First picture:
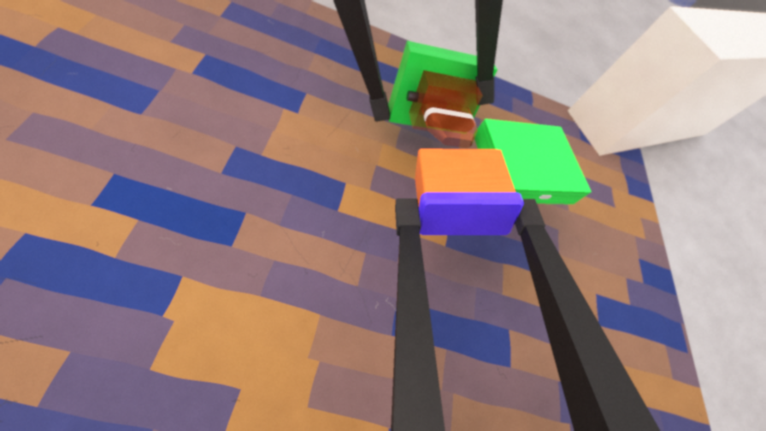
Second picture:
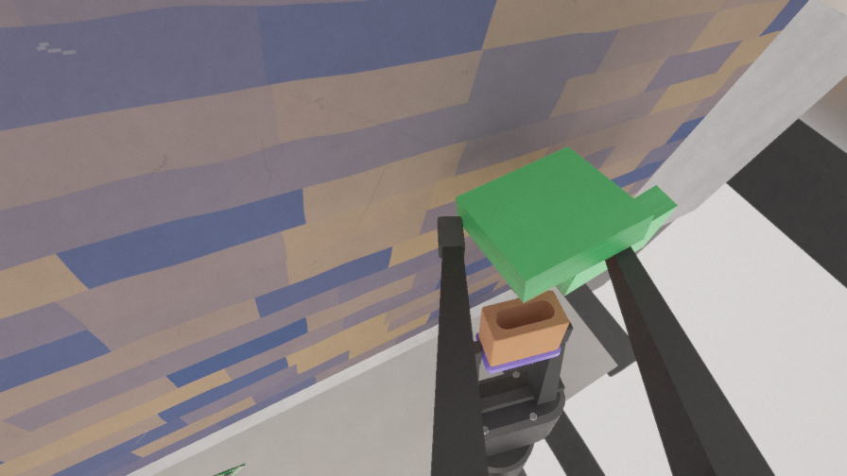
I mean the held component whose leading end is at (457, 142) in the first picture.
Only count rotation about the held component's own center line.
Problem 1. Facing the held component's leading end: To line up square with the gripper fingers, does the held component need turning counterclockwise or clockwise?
Counterclockwise

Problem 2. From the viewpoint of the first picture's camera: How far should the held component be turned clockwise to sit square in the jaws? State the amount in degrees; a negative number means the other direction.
-26

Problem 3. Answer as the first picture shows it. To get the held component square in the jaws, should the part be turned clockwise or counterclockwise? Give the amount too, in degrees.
26° counterclockwise
